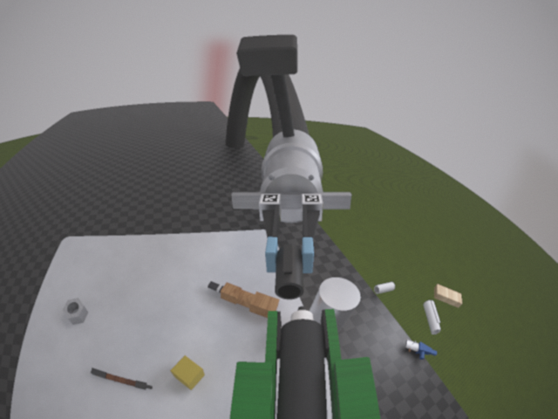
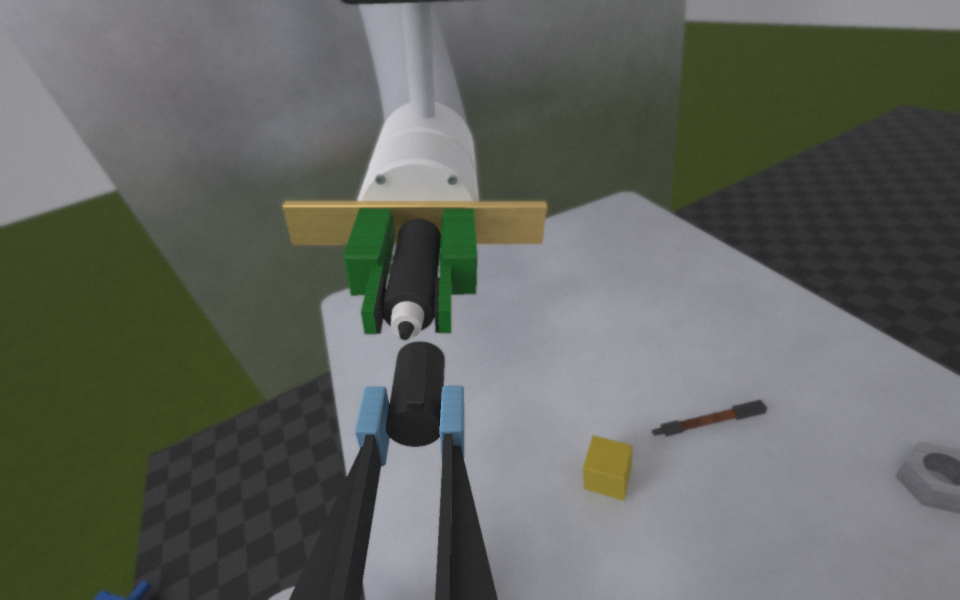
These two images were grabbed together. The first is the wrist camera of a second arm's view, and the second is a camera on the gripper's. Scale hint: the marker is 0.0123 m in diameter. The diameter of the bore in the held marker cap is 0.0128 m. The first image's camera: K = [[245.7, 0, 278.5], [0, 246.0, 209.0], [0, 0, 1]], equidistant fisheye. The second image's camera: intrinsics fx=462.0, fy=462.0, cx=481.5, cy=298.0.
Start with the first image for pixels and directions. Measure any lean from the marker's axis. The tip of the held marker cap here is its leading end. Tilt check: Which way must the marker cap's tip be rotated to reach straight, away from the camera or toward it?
The tip must be rotated 2° toward the camera.

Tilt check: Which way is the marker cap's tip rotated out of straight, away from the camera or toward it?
The tip is rotated 2° away from the camera.

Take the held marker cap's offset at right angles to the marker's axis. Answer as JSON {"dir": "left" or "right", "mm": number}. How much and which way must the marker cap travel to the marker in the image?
{"dir": "right", "mm": 6.8}

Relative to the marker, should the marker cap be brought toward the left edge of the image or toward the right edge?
It should be brought toward the right edge.
